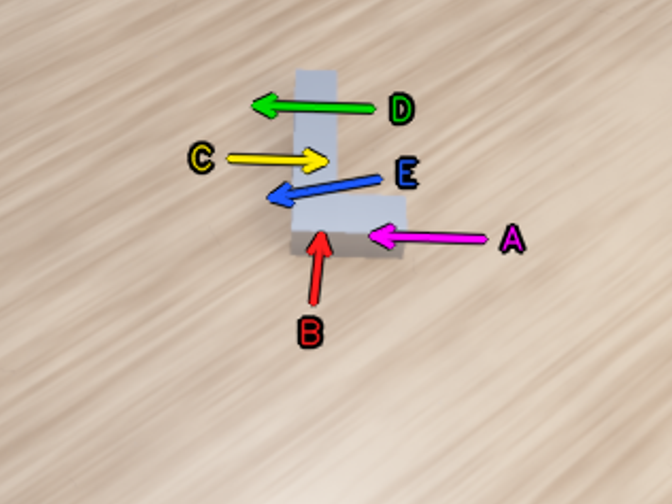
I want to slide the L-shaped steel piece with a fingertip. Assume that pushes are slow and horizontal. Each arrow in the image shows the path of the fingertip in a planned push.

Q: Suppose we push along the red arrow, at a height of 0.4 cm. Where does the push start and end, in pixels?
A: From (313, 302) to (321, 235)

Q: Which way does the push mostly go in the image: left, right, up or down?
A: up

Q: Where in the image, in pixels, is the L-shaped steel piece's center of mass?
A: (327, 175)

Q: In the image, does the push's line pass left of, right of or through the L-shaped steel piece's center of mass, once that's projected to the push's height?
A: Through it

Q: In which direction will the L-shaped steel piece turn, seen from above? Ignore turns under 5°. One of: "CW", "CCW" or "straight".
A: straight
